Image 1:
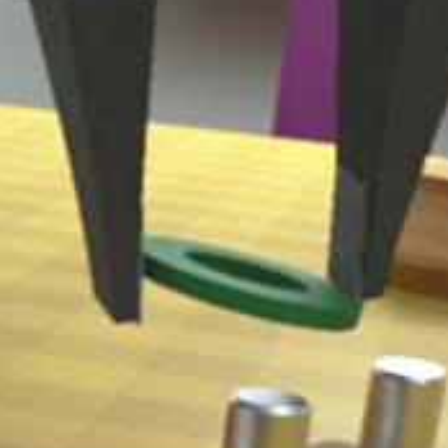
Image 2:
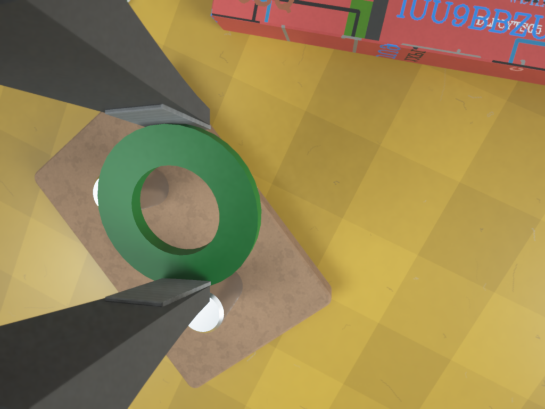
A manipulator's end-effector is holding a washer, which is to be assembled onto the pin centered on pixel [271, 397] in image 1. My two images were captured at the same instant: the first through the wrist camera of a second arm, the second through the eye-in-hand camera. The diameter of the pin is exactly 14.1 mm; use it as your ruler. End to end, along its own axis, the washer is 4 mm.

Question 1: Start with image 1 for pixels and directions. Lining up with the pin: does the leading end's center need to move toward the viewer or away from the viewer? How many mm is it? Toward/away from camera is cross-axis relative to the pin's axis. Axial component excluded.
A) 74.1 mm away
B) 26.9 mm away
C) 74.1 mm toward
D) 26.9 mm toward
D

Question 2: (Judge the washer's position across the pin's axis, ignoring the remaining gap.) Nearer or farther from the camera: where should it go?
nearer

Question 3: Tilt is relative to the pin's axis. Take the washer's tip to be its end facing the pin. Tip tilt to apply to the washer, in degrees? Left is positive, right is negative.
-9°

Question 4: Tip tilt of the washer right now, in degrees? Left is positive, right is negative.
+9°

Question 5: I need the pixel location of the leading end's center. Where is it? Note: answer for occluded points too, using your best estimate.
[240, 293]

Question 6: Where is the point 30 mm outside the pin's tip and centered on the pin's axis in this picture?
[299, 214]

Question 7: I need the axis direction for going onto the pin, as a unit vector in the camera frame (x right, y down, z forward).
[-0.09, 0.92, 0.38]

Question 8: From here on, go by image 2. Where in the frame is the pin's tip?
[111, 194]

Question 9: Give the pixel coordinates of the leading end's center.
[181, 207]

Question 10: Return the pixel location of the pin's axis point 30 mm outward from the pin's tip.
[28, 208]

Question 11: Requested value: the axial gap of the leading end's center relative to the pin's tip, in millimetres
11.7

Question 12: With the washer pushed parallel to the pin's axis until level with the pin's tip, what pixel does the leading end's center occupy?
[198, 201]

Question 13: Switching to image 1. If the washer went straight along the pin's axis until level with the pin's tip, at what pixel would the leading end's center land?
[231, 357]

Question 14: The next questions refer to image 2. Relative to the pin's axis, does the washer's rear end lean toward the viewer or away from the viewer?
away
